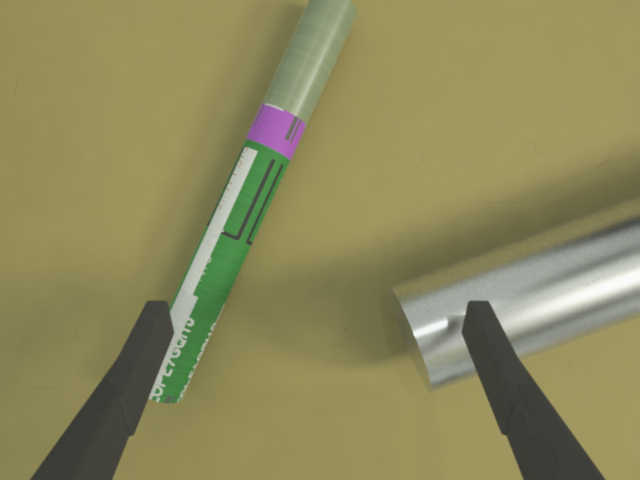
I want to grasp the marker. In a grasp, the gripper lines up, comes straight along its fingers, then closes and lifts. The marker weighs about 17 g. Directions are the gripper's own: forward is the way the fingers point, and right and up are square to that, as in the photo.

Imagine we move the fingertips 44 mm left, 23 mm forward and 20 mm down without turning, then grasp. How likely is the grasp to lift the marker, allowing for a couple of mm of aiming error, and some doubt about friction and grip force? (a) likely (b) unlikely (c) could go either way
b

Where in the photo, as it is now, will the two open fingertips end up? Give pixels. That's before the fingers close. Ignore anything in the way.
(63, 315) and (293, 315)

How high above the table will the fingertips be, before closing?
16 mm
